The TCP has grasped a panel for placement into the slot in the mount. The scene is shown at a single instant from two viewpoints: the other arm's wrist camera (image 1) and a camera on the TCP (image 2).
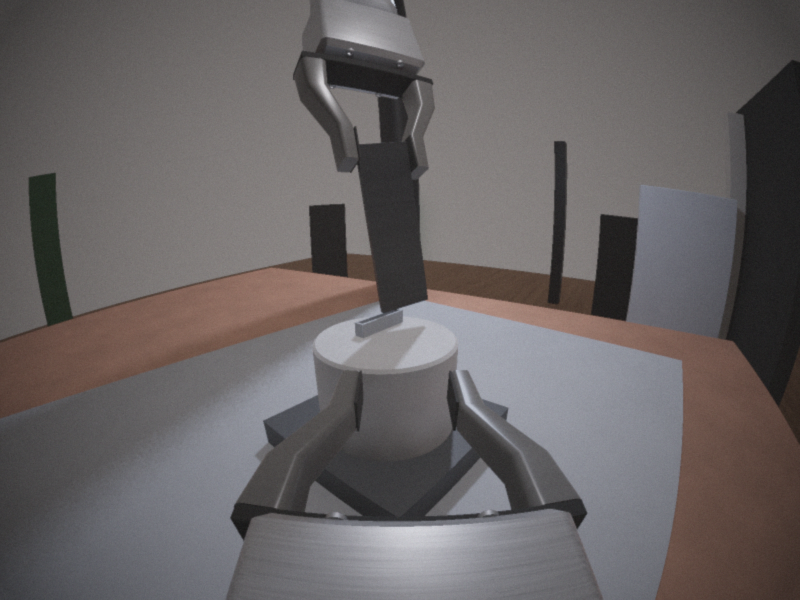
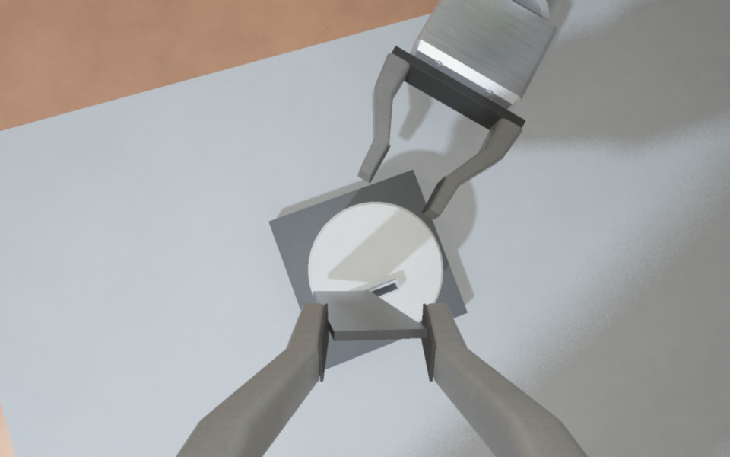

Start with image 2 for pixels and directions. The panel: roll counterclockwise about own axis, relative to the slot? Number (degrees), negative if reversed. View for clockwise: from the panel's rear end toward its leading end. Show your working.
Across its leading end, its midline runs from (313, 293) to (369, 293)
Matched to the slot, that would run from (314, 304) to (367, 283)
So it's rolled about 21° clockwise
So: -21
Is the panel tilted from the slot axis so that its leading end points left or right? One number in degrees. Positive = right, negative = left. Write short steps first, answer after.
Leading end at (341, 293)
50 mm back along its center line: (358, 310)
If it were straight, that would be at (344, 303)
The difference has a component of 14.2 px right
At about 2.42 px/mm, that's 14.2 / 2.42 = 5.9 mm
Its rear end leans asin(5.9 / 50) = 7° that way, so its leading end points left
So: -7
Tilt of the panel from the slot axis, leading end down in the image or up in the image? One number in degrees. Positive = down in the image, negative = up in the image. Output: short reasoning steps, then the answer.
Leading end at (341, 293)
50 mm back along its center line: (358, 310)
If it were straight, that would be at (344, 303)
The difference has a component of 7.2 px down in the image
At about 2.46 px/mm, that's 7.2 / 2.46 = 2.9 mm
Its rear end leans asin(2.9 / 50) = 3° that way, so its leading end points up in the image
So: -3
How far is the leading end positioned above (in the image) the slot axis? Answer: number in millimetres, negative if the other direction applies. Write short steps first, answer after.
Leading end at (341, 293), slot at (370, 295)
Gap along the axis ≈ 3.7 mm
Pushed straight in, it lands at (341, 293)
Its miss has a component of 2.8 px up in the image
Scale that way ≈ 1.87 px/mm
Offset = 2.8 / 1.87 = 1.5 mm
So: 1.5
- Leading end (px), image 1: (405, 305)
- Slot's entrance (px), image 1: (379, 315)
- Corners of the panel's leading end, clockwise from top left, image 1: (380, 312), (425, 298), (428, 299), (383, 313)
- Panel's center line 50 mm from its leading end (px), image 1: (392, 219)
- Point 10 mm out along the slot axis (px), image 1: (379, 298)
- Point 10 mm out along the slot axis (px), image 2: (372, 297)
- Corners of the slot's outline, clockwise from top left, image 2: (342, 302), (395, 282), (398, 288), (344, 309)
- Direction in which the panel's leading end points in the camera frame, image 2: [-0.19, 0.02, 0.98]
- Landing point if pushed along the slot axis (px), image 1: (405, 312)
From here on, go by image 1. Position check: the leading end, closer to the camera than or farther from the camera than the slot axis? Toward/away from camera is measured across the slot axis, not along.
Farther
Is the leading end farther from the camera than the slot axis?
Yes
